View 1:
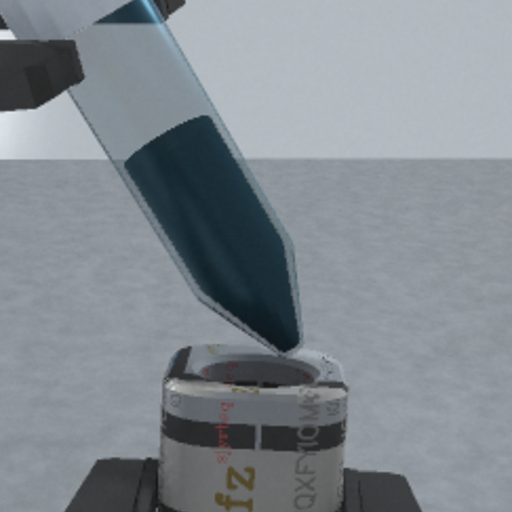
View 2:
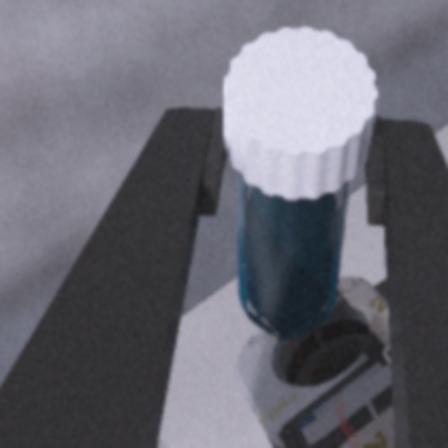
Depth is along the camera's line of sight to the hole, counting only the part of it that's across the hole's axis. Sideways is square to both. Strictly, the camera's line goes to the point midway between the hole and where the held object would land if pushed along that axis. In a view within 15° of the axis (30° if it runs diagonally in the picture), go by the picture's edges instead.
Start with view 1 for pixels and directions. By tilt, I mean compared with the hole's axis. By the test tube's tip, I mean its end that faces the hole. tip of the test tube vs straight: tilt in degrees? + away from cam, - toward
+14°
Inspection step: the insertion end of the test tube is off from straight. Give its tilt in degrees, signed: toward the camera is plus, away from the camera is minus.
-14°
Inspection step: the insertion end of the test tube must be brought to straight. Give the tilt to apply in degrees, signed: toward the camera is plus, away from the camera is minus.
14°
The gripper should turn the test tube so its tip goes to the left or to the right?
So the tip goes to the left.
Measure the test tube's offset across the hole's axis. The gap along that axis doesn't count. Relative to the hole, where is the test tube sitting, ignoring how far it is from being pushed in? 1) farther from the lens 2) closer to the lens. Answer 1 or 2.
1
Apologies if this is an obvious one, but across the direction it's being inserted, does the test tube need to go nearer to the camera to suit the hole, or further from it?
nearer
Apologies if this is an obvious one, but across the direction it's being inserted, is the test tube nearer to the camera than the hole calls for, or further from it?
further
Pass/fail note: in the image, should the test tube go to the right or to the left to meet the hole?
To the left
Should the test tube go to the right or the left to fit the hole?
It should go to the left.
